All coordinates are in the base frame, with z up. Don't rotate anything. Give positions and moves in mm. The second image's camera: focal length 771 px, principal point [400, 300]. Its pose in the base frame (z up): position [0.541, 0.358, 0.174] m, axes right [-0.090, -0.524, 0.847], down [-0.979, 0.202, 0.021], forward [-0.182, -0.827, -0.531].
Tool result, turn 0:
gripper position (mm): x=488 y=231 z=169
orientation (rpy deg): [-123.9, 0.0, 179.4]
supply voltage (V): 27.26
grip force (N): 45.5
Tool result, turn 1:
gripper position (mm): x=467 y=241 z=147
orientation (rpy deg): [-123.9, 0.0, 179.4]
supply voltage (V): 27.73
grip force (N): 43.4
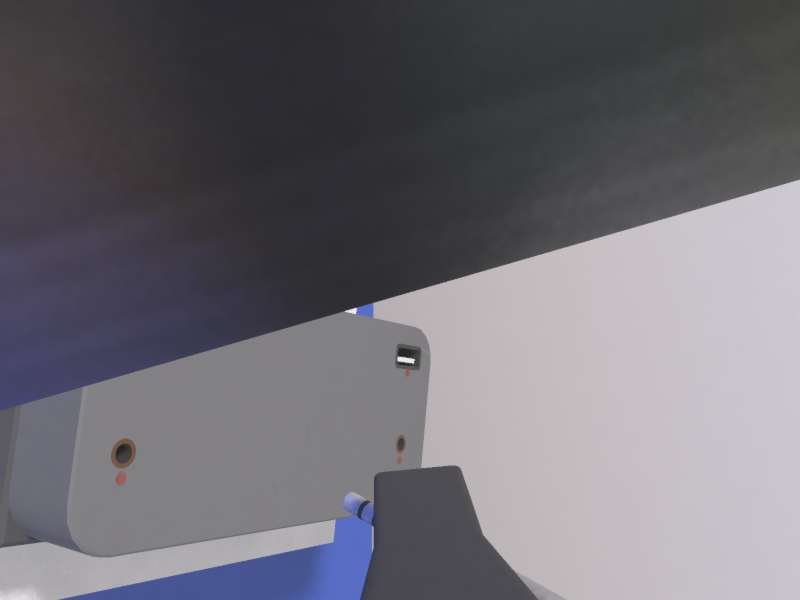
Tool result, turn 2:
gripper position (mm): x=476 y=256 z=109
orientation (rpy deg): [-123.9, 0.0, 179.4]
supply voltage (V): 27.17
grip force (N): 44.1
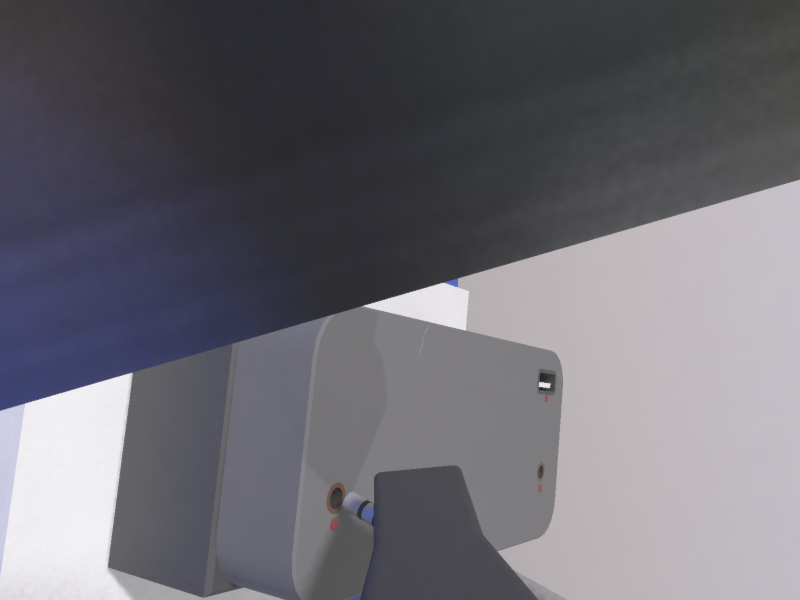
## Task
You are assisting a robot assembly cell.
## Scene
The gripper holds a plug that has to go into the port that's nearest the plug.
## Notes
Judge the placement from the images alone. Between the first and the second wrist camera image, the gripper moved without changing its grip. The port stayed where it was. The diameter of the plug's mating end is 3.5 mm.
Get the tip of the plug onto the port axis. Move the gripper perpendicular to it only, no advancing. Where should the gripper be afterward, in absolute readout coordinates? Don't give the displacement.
x=476 y=256 z=109

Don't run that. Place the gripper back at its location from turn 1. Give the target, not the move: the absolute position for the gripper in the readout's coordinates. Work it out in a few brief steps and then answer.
Now at x=476 y=256 z=109
Move by x=-9 y=-15 z=38
x: 476 - 9 = 467
y: 256 - 15 = 241
z: 109 + 38 = 147
Answer: x=467 y=241 z=147

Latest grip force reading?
44.1 N
